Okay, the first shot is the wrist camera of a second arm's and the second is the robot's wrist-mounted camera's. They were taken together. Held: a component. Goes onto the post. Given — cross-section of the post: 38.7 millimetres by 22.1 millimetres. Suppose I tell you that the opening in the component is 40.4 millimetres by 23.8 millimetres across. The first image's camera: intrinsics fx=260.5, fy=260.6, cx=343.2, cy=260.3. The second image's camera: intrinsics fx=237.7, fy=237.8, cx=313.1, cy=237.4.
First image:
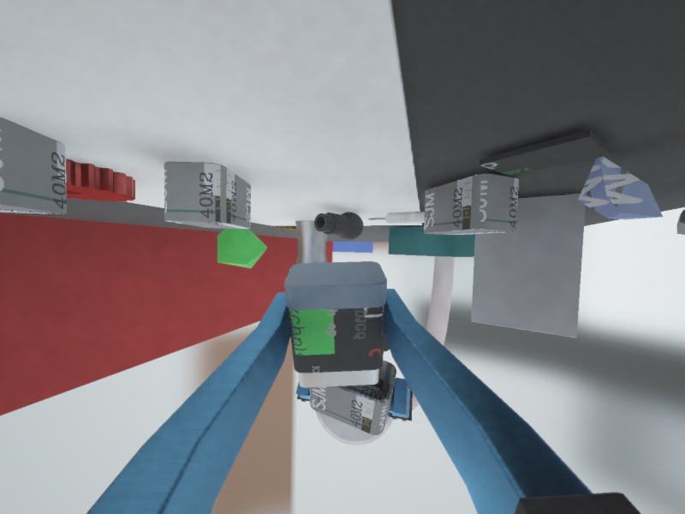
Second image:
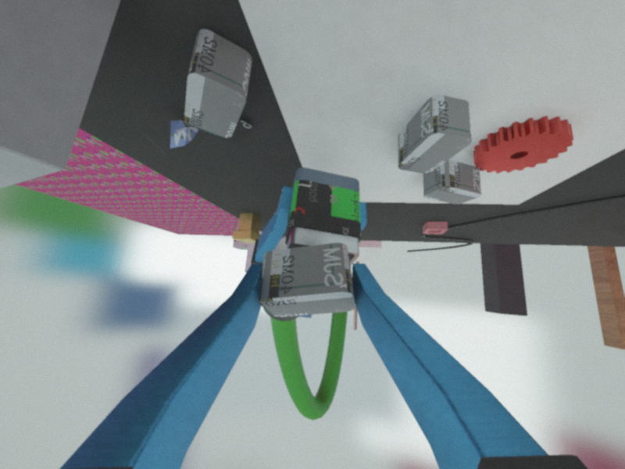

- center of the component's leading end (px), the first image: (353, 369)
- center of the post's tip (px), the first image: (338, 368)
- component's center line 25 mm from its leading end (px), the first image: (350, 400)
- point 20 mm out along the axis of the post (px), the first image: (339, 397)
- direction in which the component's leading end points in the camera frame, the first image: [0.05, -0.90, -0.44]
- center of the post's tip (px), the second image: (321, 257)
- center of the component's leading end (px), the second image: (308, 259)
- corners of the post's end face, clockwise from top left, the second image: (289, 242), (361, 253), (347, 269), (285, 259)
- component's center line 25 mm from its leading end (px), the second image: (308, 305)
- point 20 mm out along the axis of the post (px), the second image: (319, 291)
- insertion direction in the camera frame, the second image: [0.06, -0.86, 0.51]
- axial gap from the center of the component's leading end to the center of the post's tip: 4.6 mm
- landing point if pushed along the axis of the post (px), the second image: (309, 252)
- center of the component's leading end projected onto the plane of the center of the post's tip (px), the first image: (353, 362)
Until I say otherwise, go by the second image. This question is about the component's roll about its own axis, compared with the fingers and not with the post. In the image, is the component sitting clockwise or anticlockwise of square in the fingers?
anticlockwise
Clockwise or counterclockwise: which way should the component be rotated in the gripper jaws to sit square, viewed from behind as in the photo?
Clockwise
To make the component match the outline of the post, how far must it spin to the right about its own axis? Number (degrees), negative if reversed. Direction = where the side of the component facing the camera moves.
24
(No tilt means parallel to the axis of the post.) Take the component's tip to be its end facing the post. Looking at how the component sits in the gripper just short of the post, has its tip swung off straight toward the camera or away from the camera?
Its tip has swung 5° away from the camera.
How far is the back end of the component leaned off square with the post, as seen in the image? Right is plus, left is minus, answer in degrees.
5°
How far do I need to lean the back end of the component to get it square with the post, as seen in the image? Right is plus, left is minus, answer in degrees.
-5°
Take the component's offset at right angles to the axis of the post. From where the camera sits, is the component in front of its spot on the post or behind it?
in front
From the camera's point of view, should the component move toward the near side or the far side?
Toward the far side.
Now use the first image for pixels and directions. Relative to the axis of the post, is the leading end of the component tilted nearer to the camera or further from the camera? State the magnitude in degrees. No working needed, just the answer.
nearer, 5 degrees
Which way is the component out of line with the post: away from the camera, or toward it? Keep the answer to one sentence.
It is out of line away from the camera.
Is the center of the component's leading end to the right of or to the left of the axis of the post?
right
